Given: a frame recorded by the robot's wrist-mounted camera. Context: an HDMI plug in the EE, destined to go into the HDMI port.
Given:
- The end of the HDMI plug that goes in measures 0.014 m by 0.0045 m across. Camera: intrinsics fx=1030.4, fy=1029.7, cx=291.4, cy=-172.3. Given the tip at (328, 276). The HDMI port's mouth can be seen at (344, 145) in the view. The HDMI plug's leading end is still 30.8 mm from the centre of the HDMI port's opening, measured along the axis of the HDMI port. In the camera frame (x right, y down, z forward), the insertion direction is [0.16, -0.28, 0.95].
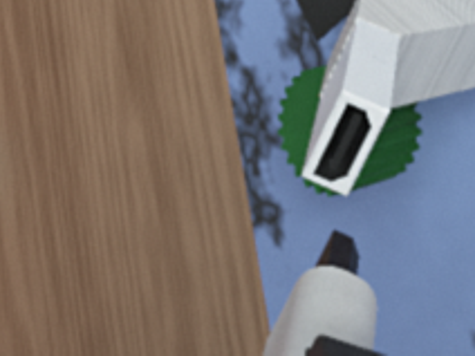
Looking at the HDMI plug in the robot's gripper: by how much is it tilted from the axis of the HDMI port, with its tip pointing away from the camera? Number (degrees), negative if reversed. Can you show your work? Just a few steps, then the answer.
Tip at (328, 276)
10 mm back along its center line: (319, 331)
If it were straight, that would be at (318, 333)
The difference has a component of 2.9 px nearer to the camera
At about 6.7 px/mm, that's 2.9 / 6.7 = 0.4 mm
Its rear end leans asin(0.4 / 10) = 2° that way, so its tip points further from the camera
Answer: 2

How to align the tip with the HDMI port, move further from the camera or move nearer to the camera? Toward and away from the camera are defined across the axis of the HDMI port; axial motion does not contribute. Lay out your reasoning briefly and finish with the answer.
Tip at (328, 276), HDMI port at (344, 145)
Gap along the axis ≈ 30.8 mm
Pushed straight in, it lands at (352, 141)
Its miss has a component of 5.2 px nearer to the camera
Scale that way ≈ 5.46 px/mm
Offset = 5.2 / 5.46 = 1.0 mm
Answer: Further

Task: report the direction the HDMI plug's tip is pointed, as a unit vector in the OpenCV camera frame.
[0.14, -0.24, 0.96]

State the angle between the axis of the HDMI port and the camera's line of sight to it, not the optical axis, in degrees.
34°

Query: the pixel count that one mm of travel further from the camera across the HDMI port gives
5.4

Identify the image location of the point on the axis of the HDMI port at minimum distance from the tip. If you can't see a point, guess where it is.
(318, 280)
